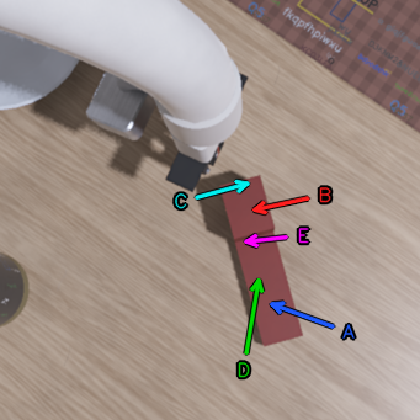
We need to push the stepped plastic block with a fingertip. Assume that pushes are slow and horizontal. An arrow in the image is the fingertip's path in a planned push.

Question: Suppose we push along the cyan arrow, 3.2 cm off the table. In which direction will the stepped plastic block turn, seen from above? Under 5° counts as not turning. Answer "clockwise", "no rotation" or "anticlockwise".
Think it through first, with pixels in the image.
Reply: The push goes from [196, 197] to [247, 183].
In the image, it goes mostly right.
The center of mass is at [256, 242].
The push's line passes above the center of mass.
Pushing right, above the center of mass, turns it clockwise.
Answer: clockwise
